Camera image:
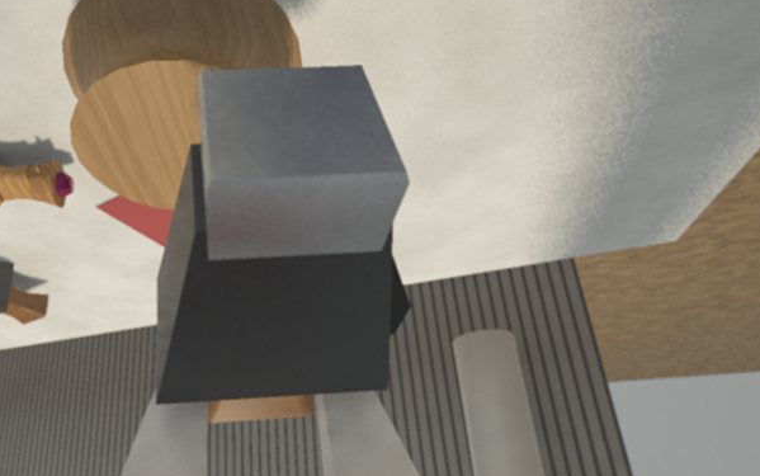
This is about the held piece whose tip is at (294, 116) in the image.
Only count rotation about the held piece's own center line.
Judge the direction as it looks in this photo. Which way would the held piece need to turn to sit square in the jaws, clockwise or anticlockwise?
clockwise
